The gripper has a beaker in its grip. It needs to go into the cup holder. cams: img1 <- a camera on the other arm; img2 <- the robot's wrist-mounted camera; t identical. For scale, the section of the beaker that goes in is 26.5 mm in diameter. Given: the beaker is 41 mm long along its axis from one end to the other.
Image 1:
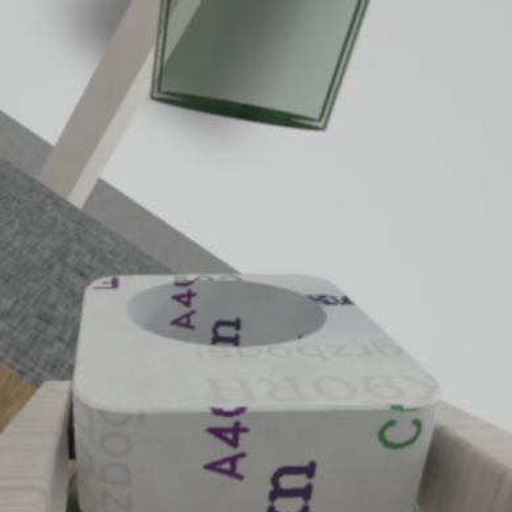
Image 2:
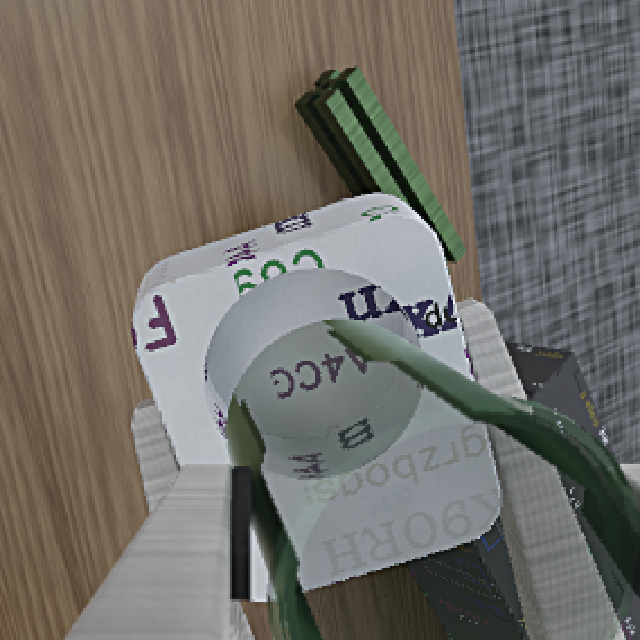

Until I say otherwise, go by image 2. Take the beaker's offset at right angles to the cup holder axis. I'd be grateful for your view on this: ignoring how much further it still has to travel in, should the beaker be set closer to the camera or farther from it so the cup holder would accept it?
farther
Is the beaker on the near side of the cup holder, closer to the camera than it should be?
Yes
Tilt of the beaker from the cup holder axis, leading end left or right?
Left
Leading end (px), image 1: (236, 113)
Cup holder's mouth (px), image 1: (223, 308)
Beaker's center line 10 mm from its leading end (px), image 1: (253, 36)
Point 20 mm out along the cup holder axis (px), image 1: (232, 181)
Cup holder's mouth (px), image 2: (314, 378)
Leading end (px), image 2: (333, 426)
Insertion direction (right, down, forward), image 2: [-0.07, -0.39, 0.92]
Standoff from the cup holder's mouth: 29.1 mm
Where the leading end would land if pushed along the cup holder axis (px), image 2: (311, 354)
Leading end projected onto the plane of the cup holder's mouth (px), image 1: (224, 301)
